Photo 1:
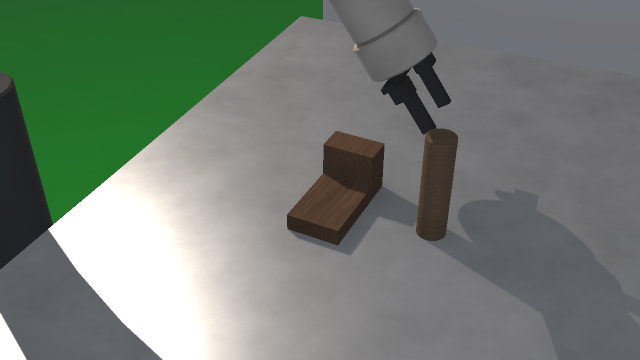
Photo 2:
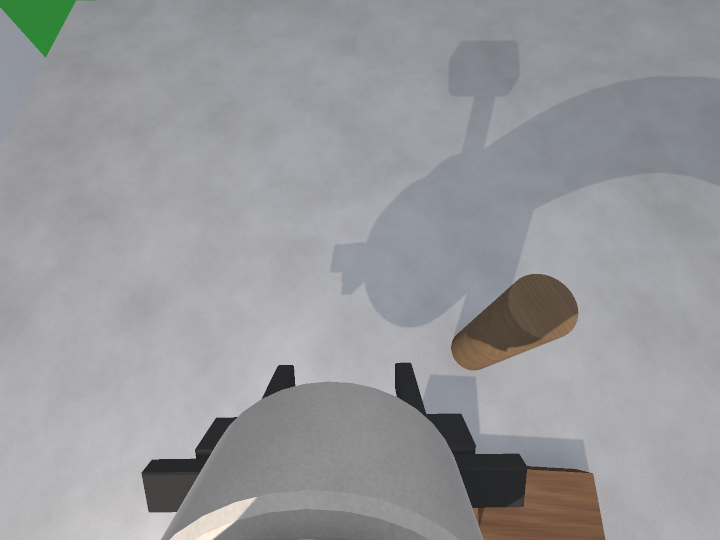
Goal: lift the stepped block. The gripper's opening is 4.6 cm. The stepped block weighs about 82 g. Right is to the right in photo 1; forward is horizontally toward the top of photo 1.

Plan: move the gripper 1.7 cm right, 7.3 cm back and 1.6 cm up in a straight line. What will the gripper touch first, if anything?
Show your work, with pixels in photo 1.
Path of the gripper's tip: [437, 117] to [469, 144]
Height above the table: 7.1 cm to 8.7 cm
After 4.8 cm, a finger hits the cylinder at [444, 133].
Answer: The cylinder
